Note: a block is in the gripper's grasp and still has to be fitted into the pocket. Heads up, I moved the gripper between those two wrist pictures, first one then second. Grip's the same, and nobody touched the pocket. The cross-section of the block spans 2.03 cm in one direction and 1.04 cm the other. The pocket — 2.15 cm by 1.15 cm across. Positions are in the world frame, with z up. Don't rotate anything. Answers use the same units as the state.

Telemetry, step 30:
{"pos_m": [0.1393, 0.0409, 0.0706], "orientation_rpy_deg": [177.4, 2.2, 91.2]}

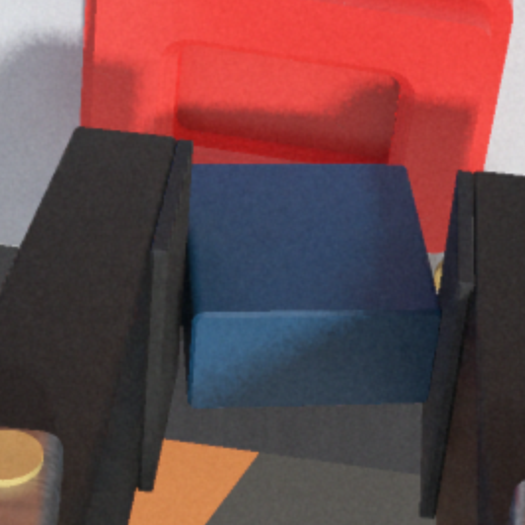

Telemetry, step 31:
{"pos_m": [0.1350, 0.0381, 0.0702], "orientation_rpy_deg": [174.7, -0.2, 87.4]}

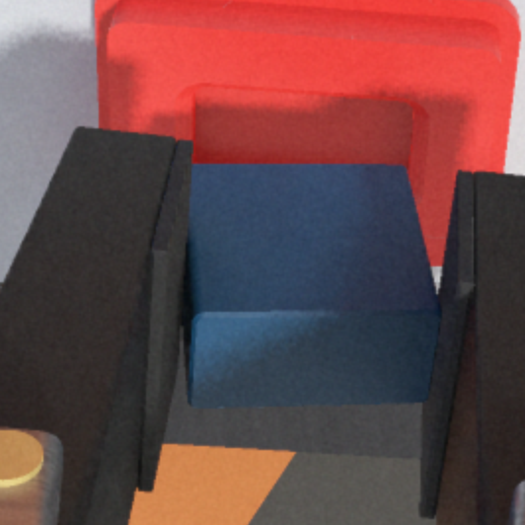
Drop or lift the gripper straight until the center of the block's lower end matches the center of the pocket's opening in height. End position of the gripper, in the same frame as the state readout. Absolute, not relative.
[0.1350, 0.0381, 0.0572]

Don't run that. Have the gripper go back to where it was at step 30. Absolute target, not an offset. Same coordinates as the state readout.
[0.1393, 0.0409, 0.0706]

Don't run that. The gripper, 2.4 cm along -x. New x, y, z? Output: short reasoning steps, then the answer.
Now at [0.1350, 0.0381, 0.0702]
Move by [-0.0240, 0.0000, 0.0000]
x: 0.1350 - 0.0240 = 0.1110
y: 0.0381 + 0.0000 = 0.0381
z: 0.0702 + 0.0000 = 0.0702
Final answer: [0.1110, 0.0381, 0.0702]
